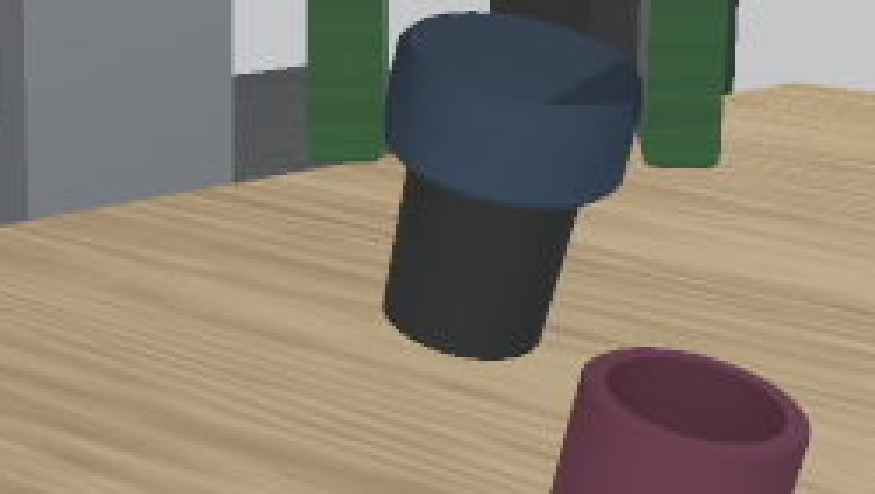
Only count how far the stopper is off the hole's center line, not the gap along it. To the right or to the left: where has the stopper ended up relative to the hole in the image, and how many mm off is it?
To the left, 27 mm
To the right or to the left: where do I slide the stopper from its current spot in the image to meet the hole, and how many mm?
To the right, 27 mm
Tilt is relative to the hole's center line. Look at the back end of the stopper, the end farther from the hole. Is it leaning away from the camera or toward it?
Toward it
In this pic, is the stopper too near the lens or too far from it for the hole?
Too far
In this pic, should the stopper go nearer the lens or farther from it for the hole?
Nearer
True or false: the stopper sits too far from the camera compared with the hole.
True
